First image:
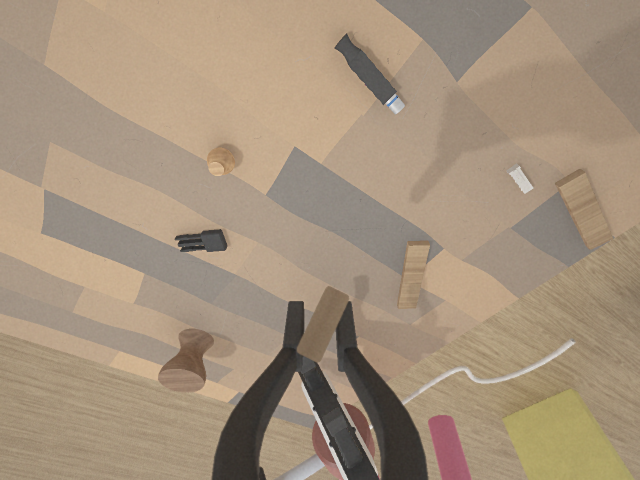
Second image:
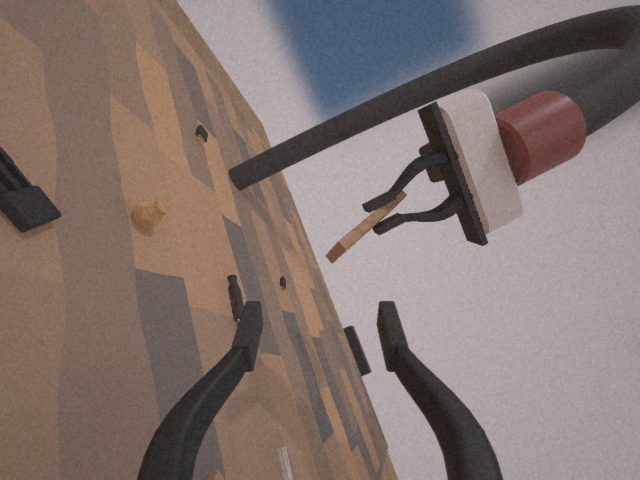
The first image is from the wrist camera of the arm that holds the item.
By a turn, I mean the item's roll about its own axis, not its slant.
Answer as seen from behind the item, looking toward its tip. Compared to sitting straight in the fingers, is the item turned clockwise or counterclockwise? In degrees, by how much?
26 degrees clockwise
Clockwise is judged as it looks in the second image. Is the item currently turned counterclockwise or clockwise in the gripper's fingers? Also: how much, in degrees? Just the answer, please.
26 degrees counterclockwise
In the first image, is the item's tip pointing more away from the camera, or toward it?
away
